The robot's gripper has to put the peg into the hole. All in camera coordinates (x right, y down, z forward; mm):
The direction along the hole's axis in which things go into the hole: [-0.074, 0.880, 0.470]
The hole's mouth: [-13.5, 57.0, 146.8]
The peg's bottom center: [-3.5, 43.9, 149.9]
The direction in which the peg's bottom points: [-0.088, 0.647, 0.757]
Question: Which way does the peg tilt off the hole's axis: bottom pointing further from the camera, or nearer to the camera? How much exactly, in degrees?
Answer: further, 21°
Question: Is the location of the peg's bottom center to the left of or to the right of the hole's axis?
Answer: right
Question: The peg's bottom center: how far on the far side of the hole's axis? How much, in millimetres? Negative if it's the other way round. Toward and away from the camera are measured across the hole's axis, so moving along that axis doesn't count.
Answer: 9.0
